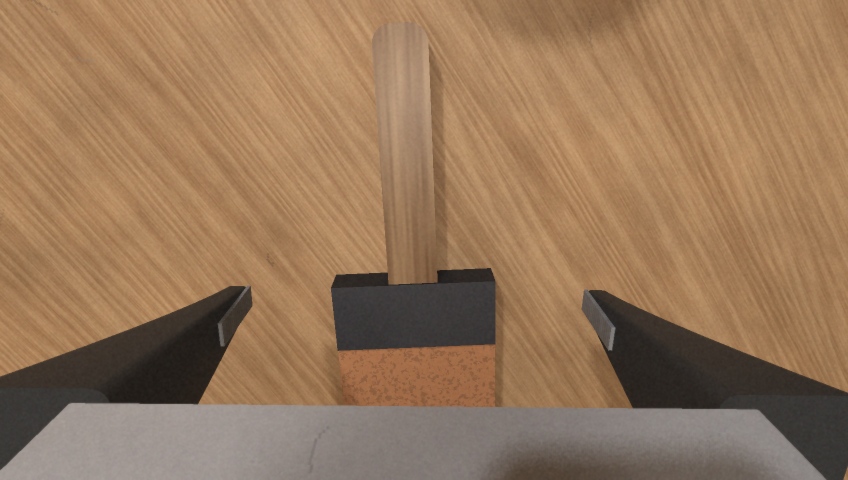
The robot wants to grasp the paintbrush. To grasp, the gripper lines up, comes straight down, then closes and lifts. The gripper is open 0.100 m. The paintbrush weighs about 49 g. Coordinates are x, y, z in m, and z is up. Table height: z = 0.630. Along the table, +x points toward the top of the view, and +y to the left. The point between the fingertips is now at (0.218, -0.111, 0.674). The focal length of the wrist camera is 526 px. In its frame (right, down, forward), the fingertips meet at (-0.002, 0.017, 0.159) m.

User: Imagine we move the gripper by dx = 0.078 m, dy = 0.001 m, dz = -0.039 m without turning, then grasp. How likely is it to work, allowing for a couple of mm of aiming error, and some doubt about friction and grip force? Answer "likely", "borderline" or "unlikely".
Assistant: borderline

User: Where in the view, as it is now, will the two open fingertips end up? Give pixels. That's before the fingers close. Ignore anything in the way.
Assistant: (261, 24) and (567, 29)

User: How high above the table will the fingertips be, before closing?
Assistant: 0.005 m

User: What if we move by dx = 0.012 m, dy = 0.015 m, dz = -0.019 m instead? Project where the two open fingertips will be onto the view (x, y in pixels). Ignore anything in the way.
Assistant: (219, 237) and (523, 241)

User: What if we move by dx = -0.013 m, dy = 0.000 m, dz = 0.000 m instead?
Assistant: (256, 334) and (578, 337)

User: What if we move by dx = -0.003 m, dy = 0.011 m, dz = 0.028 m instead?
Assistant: (176, 352) and (571, 356)

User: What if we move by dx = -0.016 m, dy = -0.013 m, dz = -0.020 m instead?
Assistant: (311, 315) and (599, 318)

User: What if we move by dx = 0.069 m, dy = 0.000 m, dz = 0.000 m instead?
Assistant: (224, 52) and (607, 58)

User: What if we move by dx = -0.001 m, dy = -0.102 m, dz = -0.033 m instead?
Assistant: (562, 258) and (835, 261)

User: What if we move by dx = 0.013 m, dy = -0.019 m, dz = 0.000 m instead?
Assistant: (311, 255) and (650, 259)
